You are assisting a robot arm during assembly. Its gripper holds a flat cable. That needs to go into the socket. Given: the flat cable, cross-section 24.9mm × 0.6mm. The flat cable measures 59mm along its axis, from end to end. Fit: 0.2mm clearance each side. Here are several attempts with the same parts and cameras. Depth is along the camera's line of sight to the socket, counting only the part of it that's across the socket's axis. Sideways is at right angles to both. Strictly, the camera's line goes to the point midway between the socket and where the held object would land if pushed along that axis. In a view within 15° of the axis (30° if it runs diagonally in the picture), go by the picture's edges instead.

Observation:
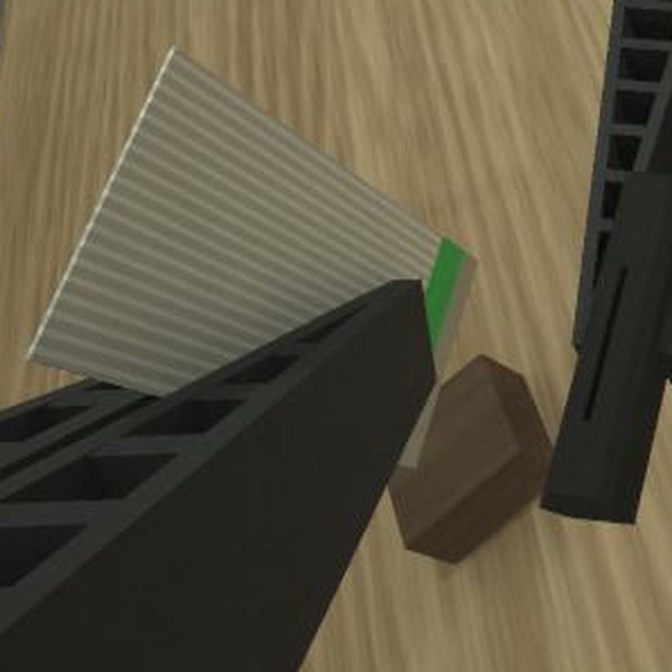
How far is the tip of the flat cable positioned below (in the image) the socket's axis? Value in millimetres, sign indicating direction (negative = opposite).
15

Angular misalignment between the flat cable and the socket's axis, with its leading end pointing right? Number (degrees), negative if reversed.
0

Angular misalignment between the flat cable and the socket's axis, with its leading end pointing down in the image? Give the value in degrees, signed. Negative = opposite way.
-1

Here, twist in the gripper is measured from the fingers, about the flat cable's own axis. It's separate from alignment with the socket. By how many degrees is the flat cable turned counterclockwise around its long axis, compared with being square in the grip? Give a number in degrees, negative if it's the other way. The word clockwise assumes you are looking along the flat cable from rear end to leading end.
-8

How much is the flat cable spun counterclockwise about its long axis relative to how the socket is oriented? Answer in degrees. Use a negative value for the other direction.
0

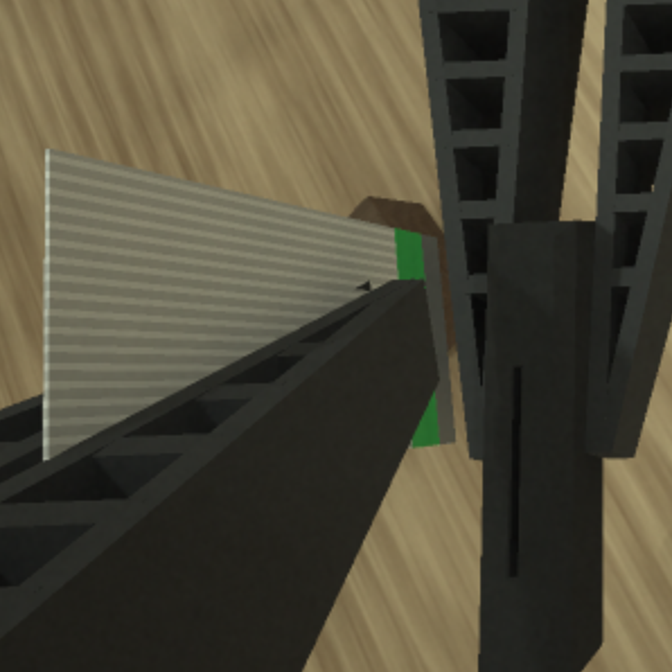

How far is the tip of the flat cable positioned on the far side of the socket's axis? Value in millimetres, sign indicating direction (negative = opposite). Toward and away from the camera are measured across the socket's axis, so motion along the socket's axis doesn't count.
0

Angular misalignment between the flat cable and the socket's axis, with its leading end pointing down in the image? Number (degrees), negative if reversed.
8

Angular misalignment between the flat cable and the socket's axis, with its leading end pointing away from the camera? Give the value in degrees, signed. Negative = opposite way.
-2

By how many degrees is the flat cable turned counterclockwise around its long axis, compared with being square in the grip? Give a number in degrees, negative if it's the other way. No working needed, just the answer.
11

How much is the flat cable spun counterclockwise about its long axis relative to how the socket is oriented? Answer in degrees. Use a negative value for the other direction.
11

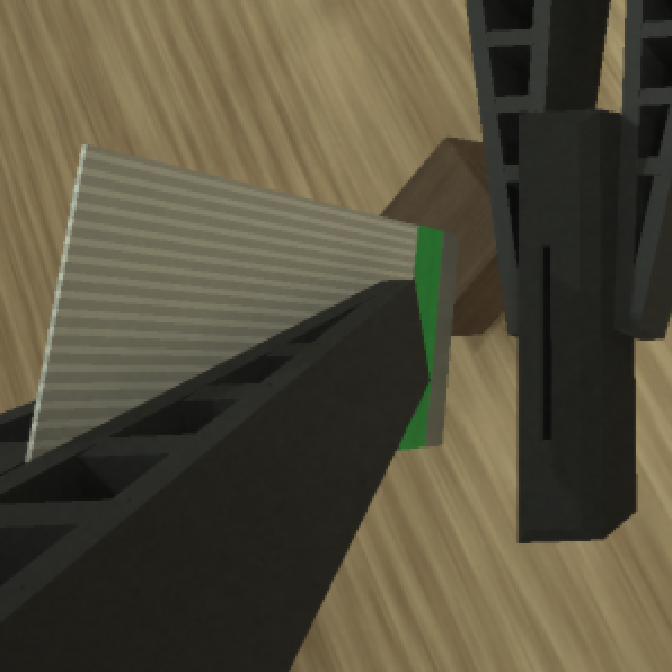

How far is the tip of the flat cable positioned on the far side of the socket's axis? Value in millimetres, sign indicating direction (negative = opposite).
6

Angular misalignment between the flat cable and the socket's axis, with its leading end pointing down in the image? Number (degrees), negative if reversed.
8

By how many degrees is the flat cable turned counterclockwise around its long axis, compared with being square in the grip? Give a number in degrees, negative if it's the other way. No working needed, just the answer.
0

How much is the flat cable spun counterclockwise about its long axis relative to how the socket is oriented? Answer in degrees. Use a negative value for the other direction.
0

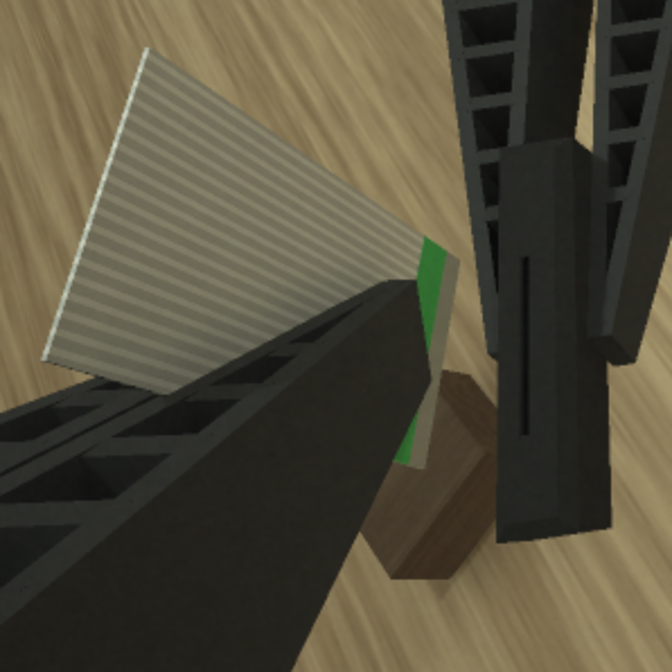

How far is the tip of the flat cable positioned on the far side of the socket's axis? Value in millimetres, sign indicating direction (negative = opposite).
-2

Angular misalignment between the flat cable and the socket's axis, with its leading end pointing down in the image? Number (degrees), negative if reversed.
6

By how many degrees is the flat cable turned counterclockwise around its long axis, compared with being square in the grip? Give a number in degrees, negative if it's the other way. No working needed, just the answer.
0

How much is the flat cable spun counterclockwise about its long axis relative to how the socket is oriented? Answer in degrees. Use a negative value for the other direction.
-6

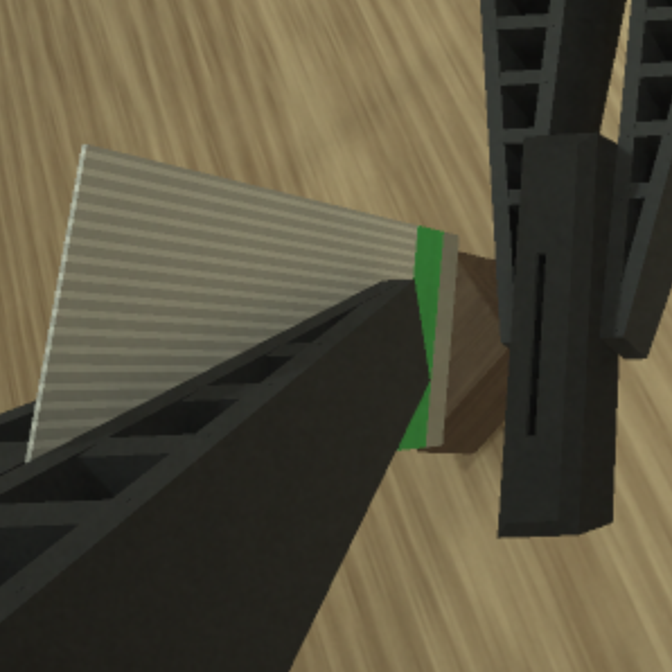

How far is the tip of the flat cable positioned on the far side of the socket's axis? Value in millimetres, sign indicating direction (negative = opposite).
0

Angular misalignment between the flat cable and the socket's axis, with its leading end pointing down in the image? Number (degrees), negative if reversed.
0

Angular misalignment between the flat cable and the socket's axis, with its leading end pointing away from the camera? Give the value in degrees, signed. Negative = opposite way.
0

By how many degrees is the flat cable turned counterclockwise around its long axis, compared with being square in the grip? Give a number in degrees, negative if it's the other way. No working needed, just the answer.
0

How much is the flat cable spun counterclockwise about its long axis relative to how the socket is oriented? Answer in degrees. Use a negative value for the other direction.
0

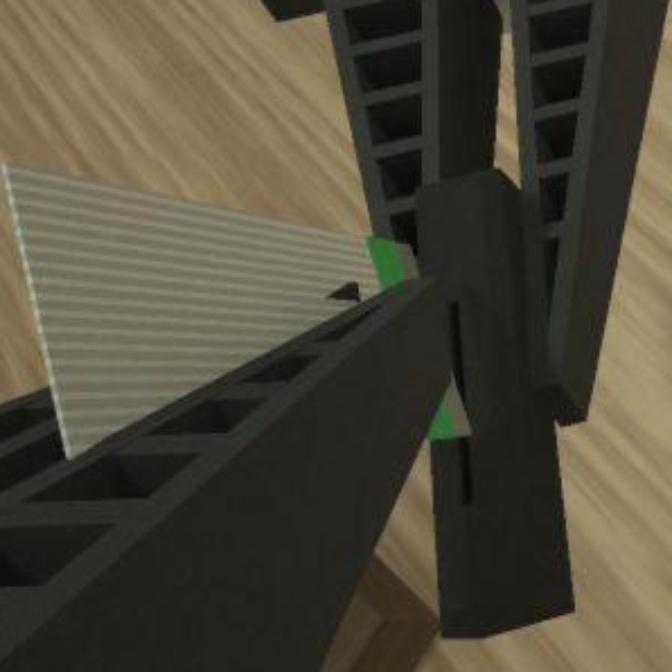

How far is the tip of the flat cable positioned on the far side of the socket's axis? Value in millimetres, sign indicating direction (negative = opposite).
4

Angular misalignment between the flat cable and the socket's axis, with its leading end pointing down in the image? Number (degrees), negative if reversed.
-12

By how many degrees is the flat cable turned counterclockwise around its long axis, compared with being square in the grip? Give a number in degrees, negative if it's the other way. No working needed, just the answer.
23

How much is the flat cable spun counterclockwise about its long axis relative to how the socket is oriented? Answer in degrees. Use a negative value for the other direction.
10

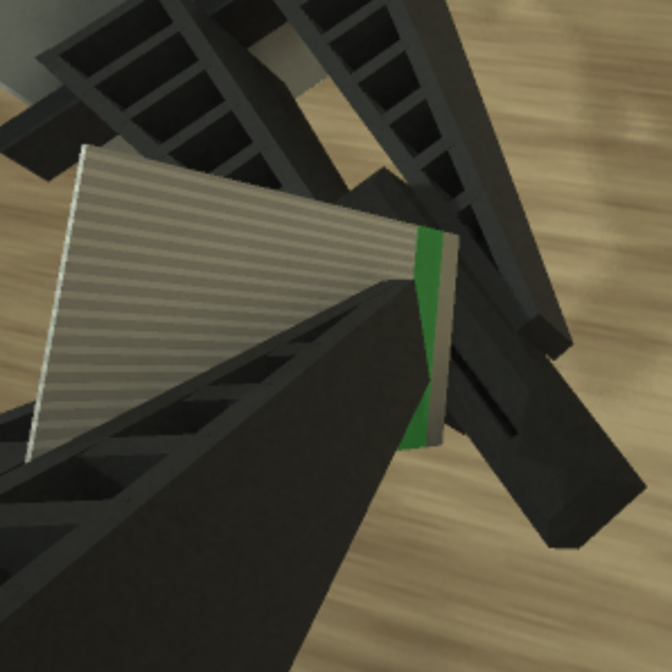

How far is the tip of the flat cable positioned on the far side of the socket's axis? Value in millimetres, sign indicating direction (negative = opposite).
-2

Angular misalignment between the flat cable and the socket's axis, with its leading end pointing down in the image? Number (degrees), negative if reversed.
-10

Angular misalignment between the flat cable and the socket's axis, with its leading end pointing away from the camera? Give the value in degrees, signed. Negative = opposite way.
-1

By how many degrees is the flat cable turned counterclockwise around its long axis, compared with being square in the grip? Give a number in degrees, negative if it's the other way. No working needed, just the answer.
0

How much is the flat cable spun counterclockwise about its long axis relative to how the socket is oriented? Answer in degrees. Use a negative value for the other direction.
-41

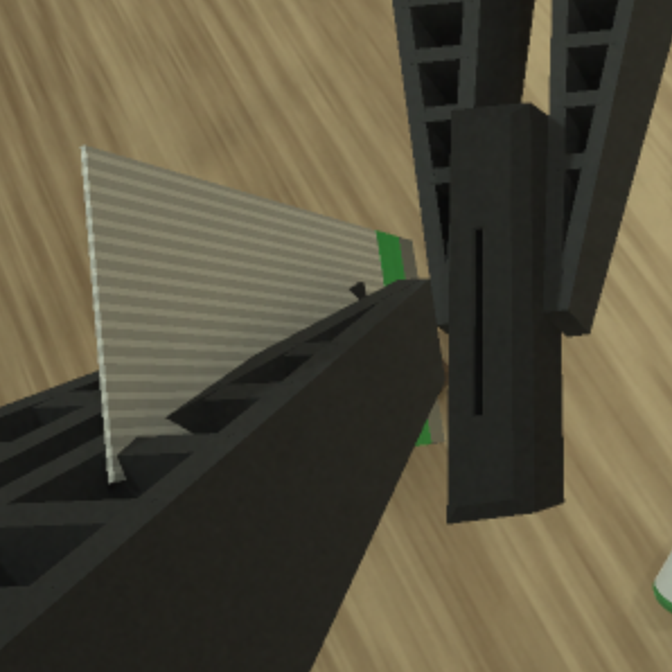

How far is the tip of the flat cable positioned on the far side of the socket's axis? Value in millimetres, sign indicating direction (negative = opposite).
-1

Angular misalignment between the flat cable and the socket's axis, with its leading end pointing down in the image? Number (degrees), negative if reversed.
0

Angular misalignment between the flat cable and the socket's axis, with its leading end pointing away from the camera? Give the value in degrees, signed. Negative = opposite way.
0

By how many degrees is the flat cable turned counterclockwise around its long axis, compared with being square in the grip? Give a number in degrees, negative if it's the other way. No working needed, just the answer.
14

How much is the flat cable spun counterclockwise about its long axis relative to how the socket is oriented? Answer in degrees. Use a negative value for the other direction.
10
